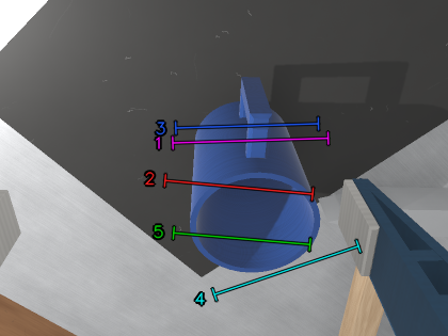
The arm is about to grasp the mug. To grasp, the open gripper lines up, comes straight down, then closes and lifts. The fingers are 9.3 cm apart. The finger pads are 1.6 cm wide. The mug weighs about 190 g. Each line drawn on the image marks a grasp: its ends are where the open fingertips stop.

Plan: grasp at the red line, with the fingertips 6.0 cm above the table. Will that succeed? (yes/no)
yes
